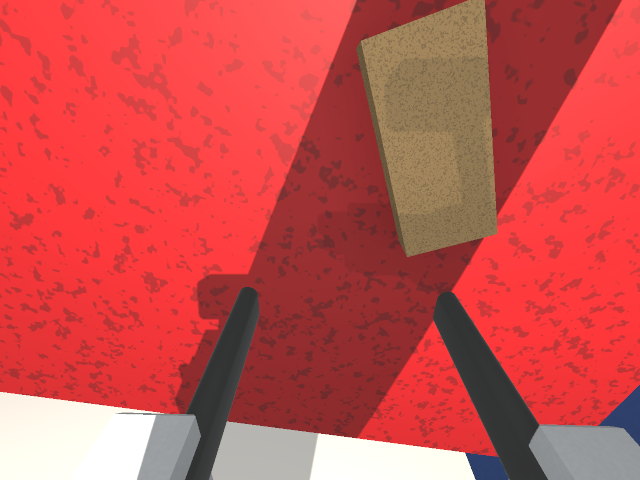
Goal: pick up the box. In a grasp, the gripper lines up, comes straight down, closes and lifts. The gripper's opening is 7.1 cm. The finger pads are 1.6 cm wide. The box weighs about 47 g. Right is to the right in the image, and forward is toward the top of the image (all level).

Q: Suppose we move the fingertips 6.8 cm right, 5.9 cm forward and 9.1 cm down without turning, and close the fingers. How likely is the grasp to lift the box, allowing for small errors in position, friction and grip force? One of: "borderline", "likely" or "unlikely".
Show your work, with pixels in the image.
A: Open fingertips: [395, 127] and [515, 129]
Their height above the table: 1.1 cm
Way in: a finger hits the box at [395, 142].
Answer: unlikely

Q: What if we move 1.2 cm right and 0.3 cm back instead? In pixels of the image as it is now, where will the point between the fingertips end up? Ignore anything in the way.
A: [376, 310]

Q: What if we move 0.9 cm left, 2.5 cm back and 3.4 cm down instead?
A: [325, 299]

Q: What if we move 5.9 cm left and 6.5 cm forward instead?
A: [163, 134]

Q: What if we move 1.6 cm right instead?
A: [386, 304]
